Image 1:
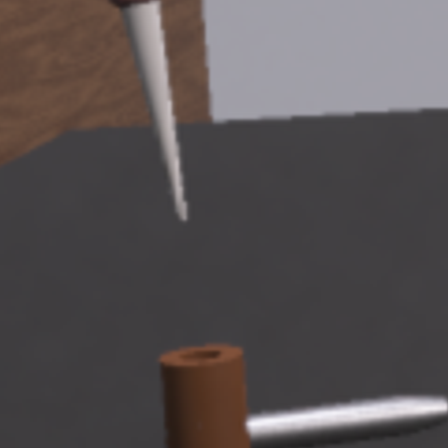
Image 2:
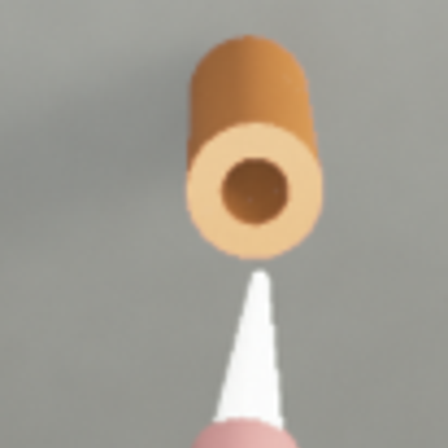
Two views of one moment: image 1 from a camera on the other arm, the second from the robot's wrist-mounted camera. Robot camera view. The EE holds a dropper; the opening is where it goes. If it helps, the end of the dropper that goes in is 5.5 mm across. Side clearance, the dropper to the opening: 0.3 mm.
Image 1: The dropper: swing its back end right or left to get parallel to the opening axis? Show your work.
Tip at (182, 218)
30 mm back along its center line: (140, 11)
If it were straight, that would be at (165, 8)
The difference has a component of 25.3 px left
At about 7.15 px/mm, that's 25.3 / 7.15 = 3.5 mm
Its back end leans asin(3.5 / 30) = 7° that way, so its tip points right
So: Right
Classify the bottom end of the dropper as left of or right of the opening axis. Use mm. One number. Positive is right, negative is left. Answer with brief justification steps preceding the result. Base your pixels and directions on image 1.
Tip at (182, 218), opening at (201, 355)
Gap along the axis ≈ 20.2 mm
Pushed straight in, it lands at (193, 356)
Its miss has a component of 8.3 px left
Scale that way ≈ 7.03 px/mm
Offset = 8.3 / 7.03 = 1.2 mm
So: -1.2
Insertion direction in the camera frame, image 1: [0.07, 0.99, 0.09]
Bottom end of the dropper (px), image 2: (259, 277)
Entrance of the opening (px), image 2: (255, 191)
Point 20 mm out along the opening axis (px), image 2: (260, 261)
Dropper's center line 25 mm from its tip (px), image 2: (248, 420)
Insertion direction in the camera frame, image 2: [-0.02, -0.46, 0.89]
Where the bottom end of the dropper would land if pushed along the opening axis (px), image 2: (254, 205)
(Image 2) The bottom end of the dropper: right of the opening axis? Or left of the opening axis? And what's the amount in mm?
Left, 0.2 mm
